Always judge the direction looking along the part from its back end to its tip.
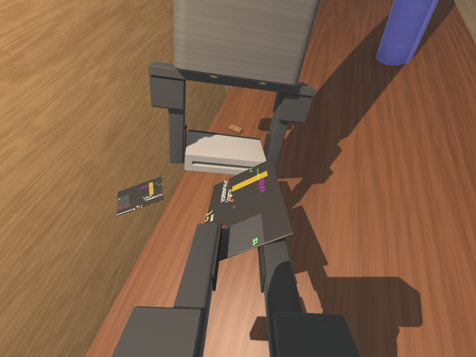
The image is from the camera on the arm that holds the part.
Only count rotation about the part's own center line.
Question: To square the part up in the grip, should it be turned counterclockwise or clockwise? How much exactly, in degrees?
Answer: 29 degrees clockwise
